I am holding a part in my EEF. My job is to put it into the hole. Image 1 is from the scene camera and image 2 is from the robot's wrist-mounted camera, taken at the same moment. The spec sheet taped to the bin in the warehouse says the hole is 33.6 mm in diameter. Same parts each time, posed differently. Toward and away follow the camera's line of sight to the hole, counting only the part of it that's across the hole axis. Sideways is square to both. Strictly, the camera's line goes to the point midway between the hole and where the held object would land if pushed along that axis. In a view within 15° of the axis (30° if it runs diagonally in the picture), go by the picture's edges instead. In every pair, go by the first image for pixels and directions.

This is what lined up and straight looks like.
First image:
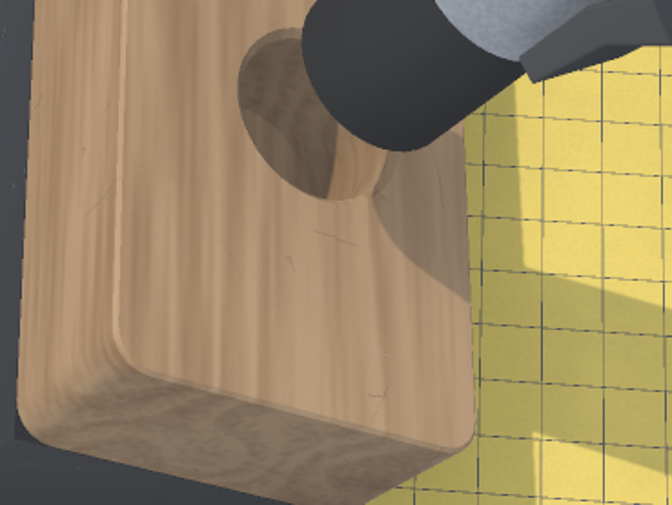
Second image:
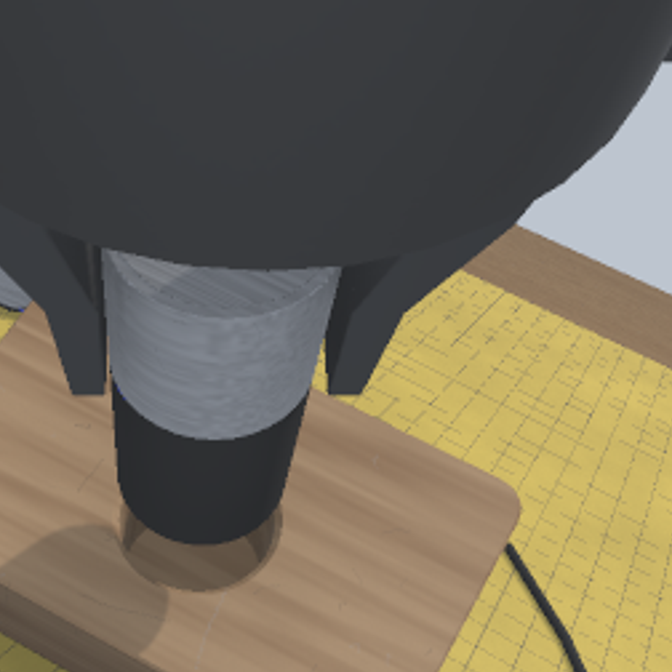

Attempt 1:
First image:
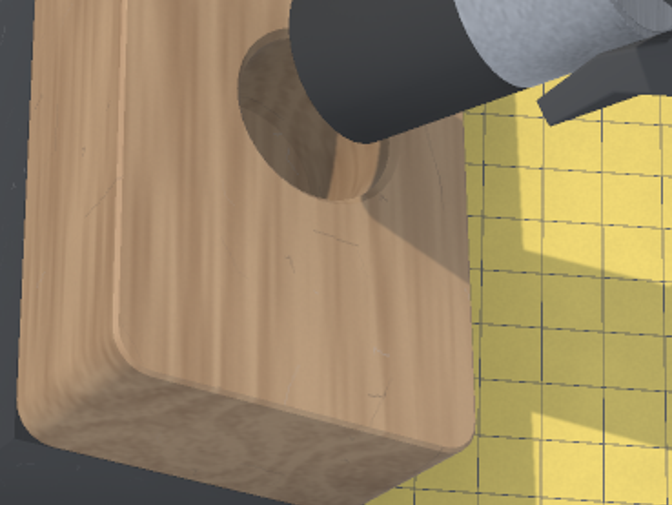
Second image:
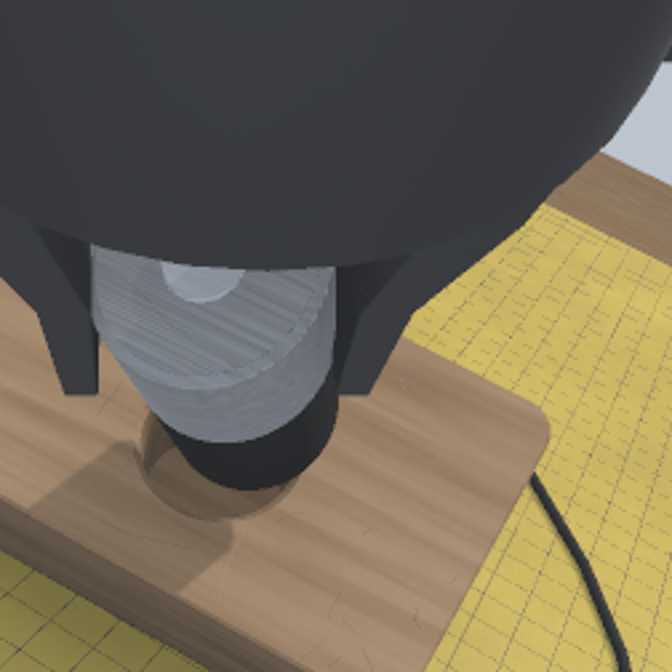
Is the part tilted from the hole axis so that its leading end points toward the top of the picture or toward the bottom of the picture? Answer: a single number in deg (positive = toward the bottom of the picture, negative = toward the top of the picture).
-15
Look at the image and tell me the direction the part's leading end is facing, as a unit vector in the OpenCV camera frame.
[-0.73, 0.20, 0.66]

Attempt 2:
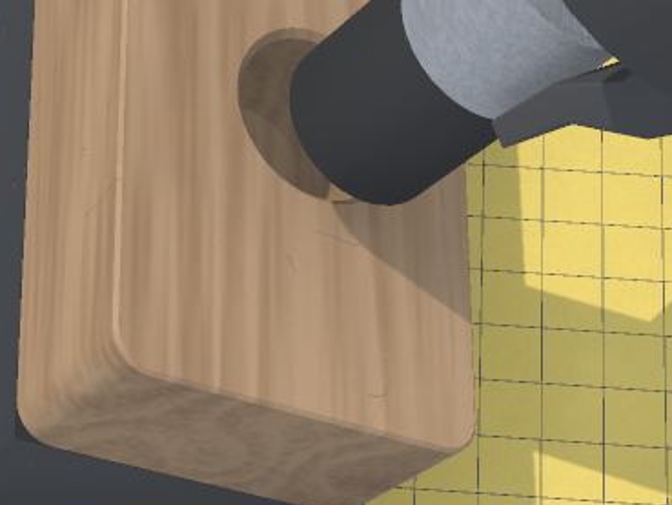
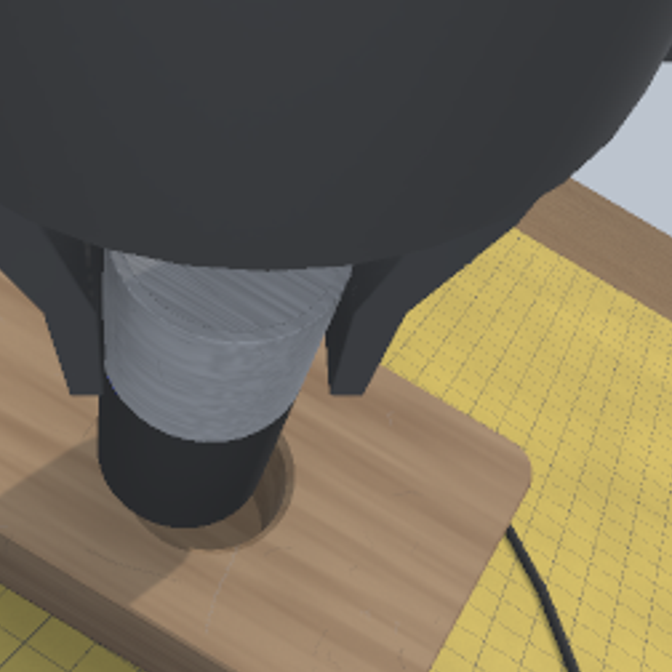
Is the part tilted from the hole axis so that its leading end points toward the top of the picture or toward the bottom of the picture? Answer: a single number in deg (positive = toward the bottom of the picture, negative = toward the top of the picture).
0
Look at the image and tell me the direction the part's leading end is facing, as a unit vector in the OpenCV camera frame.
[-0.49, 0.33, 0.81]
